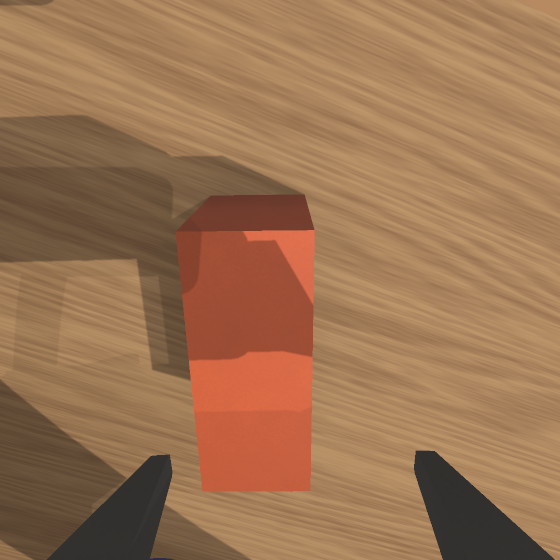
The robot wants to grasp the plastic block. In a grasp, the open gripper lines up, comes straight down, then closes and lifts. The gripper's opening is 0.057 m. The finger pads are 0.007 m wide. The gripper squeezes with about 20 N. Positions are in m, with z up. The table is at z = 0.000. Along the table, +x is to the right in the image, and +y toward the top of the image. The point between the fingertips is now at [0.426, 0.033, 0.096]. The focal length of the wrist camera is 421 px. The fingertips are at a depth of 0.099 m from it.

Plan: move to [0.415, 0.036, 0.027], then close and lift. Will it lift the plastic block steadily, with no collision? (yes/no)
yes

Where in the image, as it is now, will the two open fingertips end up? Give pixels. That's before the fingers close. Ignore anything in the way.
[188, 320] and [335, 317]

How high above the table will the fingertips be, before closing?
0.027 m
